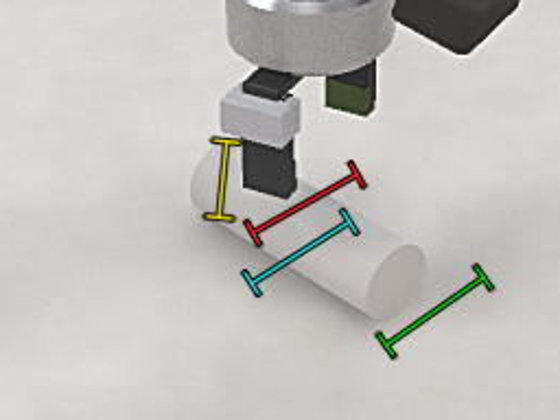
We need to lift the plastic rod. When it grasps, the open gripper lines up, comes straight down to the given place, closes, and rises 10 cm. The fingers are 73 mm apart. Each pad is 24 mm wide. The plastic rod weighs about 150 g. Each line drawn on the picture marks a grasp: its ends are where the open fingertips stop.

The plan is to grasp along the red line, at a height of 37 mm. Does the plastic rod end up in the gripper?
No
